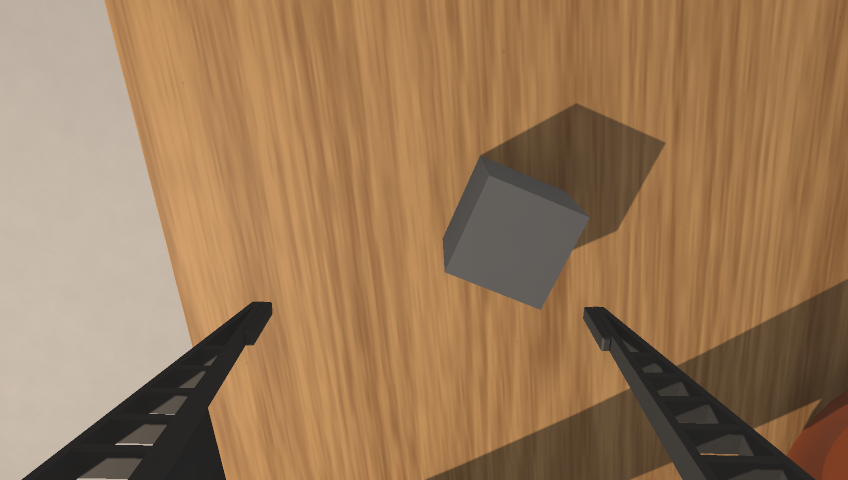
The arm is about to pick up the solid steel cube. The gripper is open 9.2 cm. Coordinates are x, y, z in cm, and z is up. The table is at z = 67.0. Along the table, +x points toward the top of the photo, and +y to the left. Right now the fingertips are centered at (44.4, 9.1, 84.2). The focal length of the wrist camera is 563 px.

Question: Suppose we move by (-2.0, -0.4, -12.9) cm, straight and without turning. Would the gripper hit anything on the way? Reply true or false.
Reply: true
